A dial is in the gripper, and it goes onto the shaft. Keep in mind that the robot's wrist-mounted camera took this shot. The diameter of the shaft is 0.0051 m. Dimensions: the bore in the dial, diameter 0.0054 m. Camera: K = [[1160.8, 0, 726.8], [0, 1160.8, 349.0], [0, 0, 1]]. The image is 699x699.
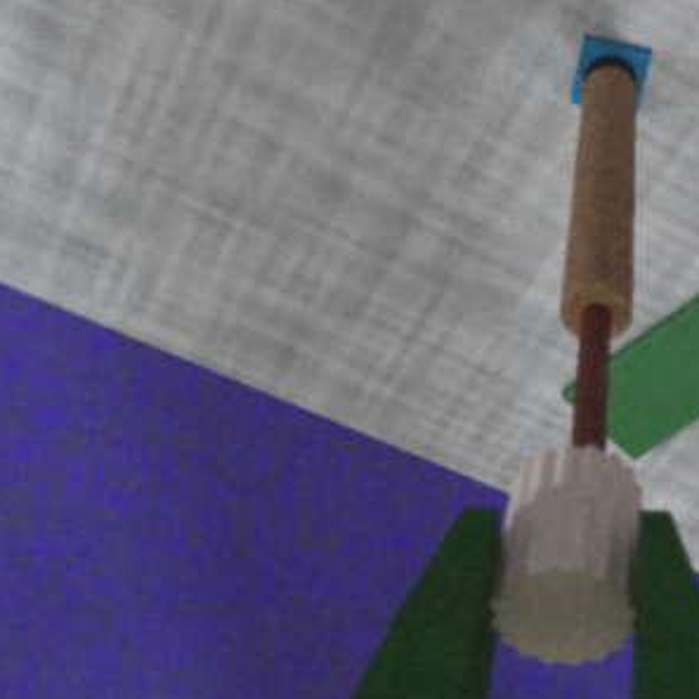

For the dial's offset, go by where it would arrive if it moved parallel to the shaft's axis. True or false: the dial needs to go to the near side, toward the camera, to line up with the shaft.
False
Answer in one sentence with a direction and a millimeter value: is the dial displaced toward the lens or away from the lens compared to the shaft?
It is displaced 2.7 mm toward the lens.
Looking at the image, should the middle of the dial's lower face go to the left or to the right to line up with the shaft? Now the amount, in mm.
1.1 mm right
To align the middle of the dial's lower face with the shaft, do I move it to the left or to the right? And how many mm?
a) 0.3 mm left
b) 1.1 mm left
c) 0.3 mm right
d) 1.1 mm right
d
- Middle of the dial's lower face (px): (577, 493)
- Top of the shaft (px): (587, 457)
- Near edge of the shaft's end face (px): (588, 444)
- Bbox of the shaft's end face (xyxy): [569, 444, 605, 471]
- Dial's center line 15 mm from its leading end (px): (568, 577)
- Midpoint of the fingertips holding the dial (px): (570, 544)
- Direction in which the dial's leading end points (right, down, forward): [-0.03, -0.59, 0.81]
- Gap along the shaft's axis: 10.3 mm
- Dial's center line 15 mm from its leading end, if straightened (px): (571, 577)
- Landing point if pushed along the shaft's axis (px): (581, 442)
